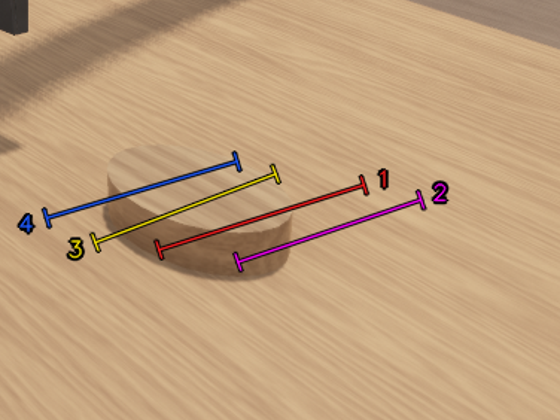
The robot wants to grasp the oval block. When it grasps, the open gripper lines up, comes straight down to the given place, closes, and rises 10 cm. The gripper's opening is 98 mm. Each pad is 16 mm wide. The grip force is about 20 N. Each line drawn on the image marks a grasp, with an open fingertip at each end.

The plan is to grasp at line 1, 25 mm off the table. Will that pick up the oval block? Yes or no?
No
